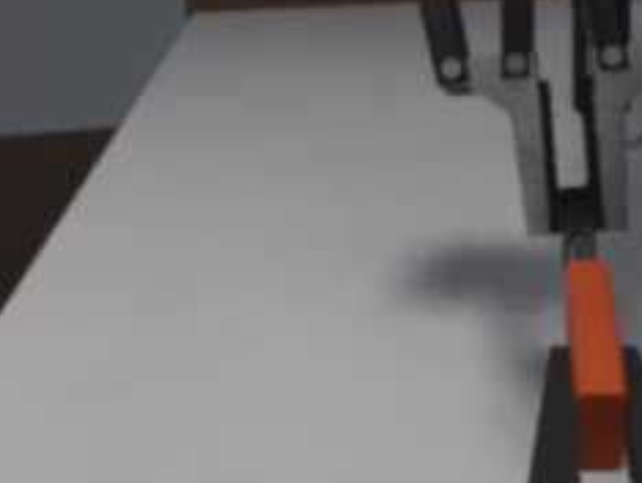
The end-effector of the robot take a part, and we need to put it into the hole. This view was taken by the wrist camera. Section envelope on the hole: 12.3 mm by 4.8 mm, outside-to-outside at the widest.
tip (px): [581, 261]
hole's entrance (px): [580, 257]
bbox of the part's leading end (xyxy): [570, 235, 593, 286]
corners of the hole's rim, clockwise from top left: [567, 232], [589, 231], [593, 282], [571, 284]
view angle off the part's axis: 33°
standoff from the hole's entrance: 12.6 mm
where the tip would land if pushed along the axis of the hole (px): [578, 235]

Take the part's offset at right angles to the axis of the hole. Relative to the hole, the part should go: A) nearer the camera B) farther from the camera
B

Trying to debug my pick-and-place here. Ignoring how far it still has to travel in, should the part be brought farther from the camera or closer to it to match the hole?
Farther

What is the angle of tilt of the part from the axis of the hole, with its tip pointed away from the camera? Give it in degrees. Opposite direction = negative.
-6

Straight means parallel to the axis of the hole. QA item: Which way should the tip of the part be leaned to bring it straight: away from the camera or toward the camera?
The tip should be leaned 6° away from the camera.

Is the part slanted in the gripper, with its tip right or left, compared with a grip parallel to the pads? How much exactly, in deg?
0°

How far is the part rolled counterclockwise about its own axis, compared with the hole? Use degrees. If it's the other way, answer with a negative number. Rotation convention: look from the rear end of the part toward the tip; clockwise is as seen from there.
-5

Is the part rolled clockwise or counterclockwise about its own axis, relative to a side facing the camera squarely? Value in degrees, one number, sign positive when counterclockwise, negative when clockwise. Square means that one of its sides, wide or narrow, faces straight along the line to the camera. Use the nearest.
-7
